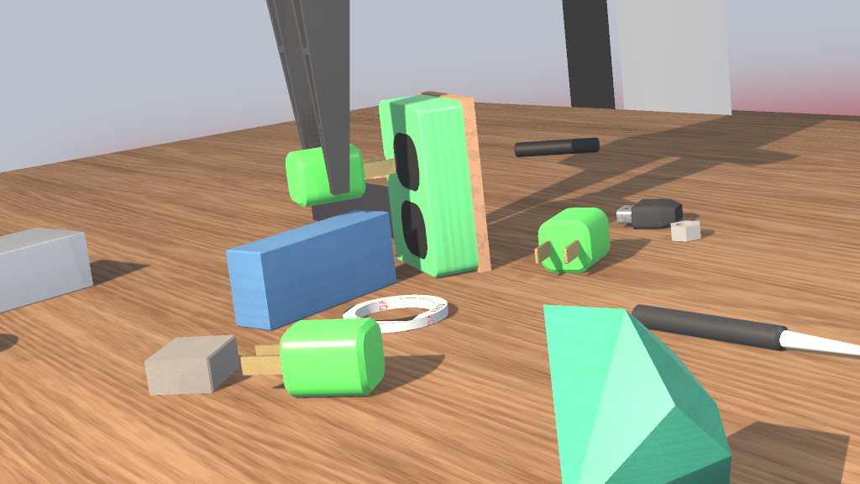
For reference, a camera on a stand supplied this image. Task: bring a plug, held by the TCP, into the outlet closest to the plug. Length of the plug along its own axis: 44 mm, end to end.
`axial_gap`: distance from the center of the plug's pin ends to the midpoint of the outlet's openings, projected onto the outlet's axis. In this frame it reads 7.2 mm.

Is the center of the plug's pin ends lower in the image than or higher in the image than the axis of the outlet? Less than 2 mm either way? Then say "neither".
neither
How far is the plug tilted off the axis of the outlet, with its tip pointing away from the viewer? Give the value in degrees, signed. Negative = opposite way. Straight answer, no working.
0
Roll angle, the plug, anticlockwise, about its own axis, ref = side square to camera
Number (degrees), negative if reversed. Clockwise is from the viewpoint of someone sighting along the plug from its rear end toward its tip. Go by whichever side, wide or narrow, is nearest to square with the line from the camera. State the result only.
-9
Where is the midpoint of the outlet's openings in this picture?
(406, 161)
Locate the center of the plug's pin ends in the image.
(390, 164)
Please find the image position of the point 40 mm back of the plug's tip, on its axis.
(303, 178)
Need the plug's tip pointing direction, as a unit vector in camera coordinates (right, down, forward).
[0.93, -0.17, 0.34]
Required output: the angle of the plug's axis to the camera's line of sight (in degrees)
71°
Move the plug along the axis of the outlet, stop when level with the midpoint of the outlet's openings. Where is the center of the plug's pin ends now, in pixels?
(406, 161)
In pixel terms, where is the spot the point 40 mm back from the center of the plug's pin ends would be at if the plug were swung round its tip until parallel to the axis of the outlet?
(303, 178)
